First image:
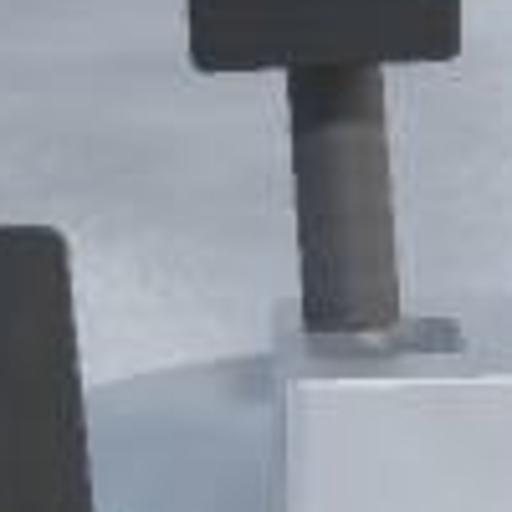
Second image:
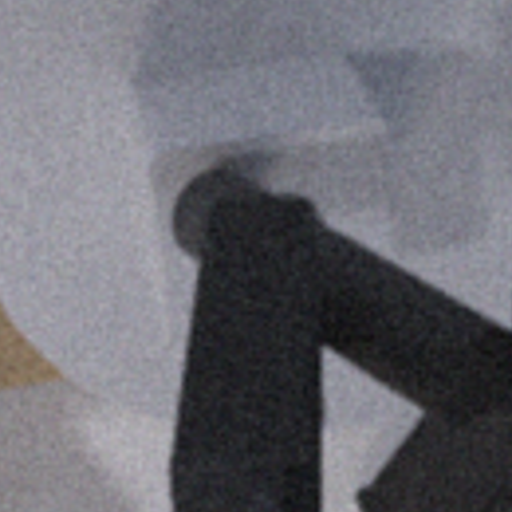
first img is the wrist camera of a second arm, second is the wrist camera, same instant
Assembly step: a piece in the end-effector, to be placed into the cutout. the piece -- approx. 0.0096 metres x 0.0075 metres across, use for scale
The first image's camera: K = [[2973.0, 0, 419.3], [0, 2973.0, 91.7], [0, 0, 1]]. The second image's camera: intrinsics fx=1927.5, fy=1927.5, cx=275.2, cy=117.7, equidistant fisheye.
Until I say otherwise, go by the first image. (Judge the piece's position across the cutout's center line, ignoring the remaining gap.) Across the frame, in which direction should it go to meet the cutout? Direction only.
right
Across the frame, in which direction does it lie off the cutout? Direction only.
left
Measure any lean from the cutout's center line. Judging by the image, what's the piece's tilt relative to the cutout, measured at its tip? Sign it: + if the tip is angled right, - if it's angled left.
5°
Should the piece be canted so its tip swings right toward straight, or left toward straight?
Left
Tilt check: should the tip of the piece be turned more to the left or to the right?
left
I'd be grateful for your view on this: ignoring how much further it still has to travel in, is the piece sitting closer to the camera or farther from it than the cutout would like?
closer
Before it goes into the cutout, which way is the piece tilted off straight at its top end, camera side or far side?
Far side
